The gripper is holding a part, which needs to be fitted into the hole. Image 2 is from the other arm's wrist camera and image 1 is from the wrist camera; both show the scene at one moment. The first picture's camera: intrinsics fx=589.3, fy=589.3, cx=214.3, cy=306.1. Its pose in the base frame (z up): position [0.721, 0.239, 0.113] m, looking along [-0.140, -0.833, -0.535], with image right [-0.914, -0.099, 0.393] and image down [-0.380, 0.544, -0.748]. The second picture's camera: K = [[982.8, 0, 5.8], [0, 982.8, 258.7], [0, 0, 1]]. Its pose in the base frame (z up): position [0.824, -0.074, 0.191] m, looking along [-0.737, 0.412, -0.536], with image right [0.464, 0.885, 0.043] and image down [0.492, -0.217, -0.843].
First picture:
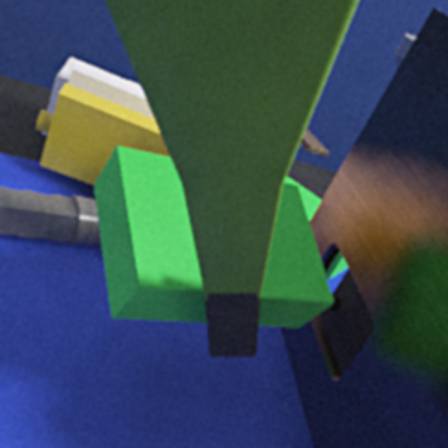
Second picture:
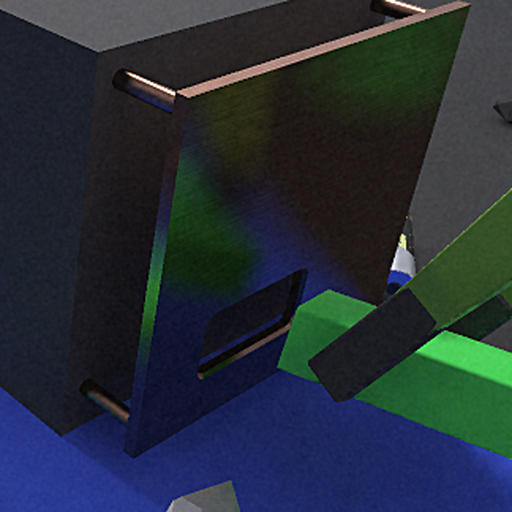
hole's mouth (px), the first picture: [333, 307]
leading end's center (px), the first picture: [296, 255]
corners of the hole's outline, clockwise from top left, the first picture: [333, 241], [373, 328], [334, 381], [302, 291]
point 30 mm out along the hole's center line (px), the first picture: [240, 278]
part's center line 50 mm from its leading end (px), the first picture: [129, 232]
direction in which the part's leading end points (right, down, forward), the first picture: [0.85, 0.06, 0.53]
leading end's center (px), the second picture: [304, 326]
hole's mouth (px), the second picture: [254, 322]
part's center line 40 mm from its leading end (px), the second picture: [468, 386]
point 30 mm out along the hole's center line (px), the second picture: [347, 378]
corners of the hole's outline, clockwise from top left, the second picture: [209, 319], [307, 267], [293, 325], [198, 379]
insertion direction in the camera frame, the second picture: [-0.63, -0.44, 0.64]
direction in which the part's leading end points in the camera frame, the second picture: [-0.84, -0.33, 0.44]
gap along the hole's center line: 16.8 mm
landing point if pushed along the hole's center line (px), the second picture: [252, 296]
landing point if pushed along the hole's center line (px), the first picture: [348, 272]

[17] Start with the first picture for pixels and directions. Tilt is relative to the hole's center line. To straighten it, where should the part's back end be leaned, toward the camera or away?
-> It should be leaned away from the camera.

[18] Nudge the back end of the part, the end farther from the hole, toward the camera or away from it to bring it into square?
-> Away from it

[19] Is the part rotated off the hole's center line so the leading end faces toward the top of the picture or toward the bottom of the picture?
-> up

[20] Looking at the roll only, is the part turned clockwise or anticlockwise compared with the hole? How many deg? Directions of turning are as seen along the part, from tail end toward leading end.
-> clockwise, 22°

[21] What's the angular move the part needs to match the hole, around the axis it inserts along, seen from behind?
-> 22 degrees counterclockwise

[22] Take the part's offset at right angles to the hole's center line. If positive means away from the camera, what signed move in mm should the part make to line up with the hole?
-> +1.6 mm

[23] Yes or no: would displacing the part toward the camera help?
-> No

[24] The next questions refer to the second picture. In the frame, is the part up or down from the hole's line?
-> It's up from the line in the frame.

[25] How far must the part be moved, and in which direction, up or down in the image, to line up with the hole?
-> 5.7 mm down

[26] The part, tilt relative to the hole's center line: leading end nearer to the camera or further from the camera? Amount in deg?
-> nearer, 14°

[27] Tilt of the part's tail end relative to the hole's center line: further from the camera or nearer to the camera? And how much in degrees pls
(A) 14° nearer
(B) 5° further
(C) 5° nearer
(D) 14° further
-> D
